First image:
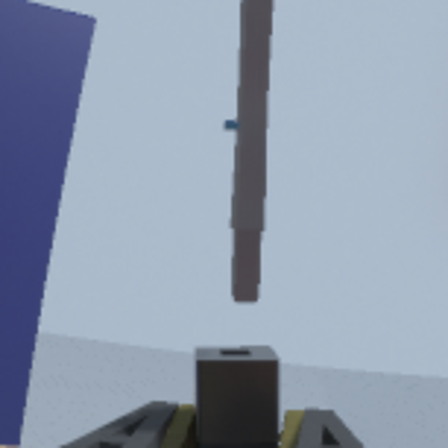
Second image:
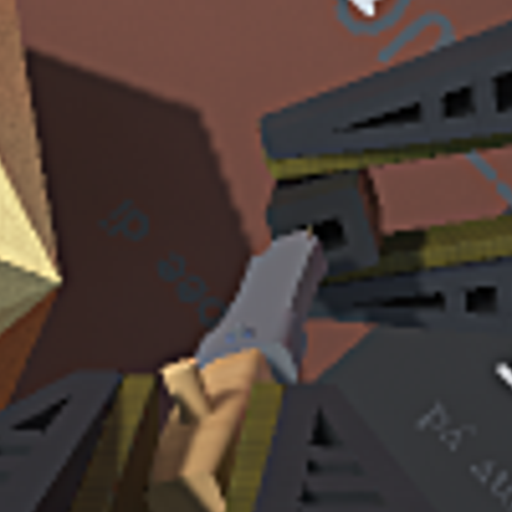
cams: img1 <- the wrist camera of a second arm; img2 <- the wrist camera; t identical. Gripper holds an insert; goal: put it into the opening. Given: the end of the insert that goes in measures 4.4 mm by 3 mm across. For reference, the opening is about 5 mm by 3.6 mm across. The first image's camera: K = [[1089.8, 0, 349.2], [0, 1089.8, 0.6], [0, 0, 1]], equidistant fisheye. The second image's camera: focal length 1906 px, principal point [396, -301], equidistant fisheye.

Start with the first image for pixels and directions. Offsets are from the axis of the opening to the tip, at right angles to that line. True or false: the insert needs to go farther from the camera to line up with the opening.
False

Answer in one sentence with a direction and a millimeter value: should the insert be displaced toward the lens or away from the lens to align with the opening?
It should be displaced 2 mm toward the lens.

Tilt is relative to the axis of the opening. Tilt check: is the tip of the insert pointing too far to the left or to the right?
left

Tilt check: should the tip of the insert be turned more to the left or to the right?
right

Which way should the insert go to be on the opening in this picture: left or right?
left

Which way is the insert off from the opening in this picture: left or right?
right
